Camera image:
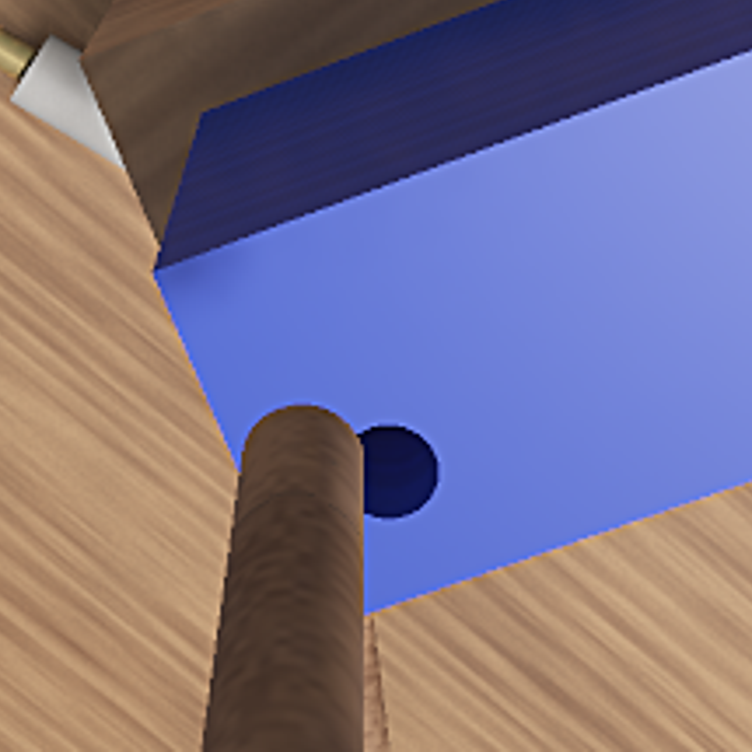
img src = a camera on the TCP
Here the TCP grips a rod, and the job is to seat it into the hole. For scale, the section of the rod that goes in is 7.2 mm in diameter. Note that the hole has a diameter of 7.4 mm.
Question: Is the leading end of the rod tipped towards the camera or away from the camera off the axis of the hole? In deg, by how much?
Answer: 0 degrees

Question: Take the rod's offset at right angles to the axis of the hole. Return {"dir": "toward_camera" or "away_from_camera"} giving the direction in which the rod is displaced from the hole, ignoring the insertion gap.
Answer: {"dir": "toward_camera"}

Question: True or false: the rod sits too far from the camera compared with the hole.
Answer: False

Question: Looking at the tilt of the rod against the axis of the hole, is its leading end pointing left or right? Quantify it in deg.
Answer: 0 degrees

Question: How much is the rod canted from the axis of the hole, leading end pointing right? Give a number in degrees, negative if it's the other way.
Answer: 0

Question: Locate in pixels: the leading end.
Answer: (302, 461)

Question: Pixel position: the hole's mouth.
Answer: (388, 472)

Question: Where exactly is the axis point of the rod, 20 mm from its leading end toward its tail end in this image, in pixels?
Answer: (288, 661)

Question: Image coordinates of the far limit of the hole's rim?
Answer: (387, 519)

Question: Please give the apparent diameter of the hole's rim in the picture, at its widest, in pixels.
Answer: 102 px

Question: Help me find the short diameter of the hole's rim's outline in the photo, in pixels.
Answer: 93 px

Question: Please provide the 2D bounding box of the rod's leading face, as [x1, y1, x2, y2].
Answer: [241, 404, 364, 517]

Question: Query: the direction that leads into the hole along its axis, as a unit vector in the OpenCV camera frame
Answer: [0.03, -0.18, 0.98]

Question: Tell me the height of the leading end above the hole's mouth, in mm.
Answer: 25 mm

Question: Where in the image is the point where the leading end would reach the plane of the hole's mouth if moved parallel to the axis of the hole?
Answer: (315, 293)

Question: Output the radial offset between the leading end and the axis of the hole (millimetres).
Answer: 15 mm
